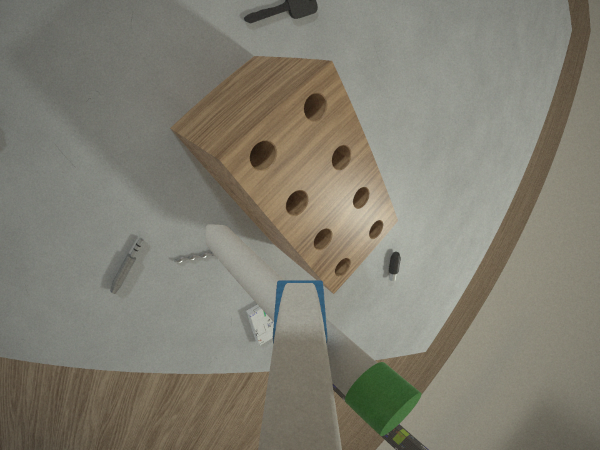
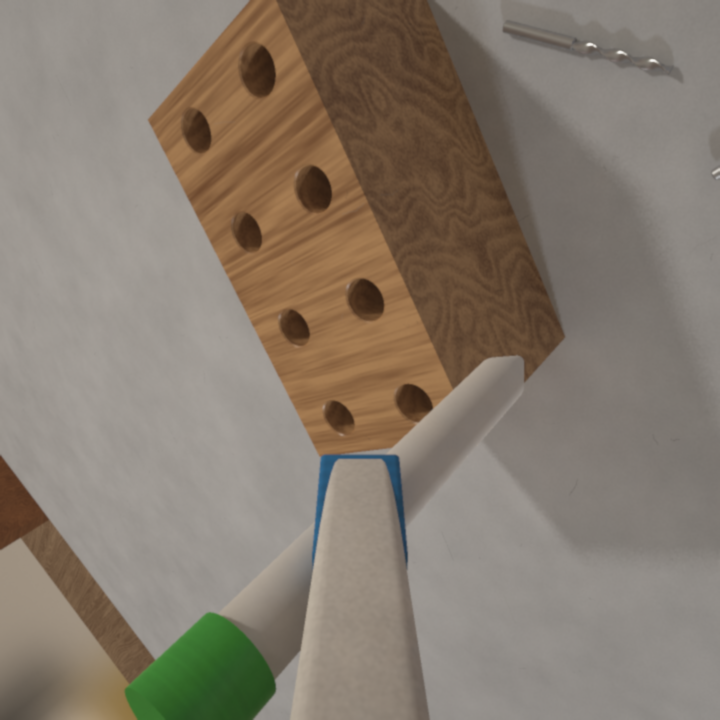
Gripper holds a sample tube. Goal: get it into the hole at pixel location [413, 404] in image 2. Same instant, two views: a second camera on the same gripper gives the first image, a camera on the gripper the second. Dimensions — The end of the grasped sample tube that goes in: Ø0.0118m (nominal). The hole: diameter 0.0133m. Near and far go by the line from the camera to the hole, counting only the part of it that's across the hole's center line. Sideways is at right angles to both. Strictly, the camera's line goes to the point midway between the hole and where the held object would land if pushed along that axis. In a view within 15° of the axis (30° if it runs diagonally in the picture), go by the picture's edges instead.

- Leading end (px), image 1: [208, 227]
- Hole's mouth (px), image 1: [263, 155]
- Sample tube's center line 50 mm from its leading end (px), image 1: [269, 290]
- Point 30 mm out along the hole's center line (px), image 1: [305, 177]
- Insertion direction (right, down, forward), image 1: [-0.59, -0.41, 0.69]
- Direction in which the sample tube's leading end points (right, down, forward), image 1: [-0.59, -0.41, 0.69]
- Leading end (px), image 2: [518, 361]
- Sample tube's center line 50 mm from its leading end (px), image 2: [412, 471]
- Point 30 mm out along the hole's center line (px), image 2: [352, 457]
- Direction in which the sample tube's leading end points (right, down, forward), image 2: [0.59, -0.42, 0.69]
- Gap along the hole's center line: 0.2 mm
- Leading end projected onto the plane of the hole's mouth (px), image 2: [518, 360]
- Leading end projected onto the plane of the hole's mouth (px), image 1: [208, 227]

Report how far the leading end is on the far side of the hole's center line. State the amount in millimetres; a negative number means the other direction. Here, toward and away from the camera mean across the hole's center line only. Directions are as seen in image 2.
-37.7

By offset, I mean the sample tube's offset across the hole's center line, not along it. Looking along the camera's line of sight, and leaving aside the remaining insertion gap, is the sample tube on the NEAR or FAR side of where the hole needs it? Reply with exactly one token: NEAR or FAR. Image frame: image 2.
NEAR
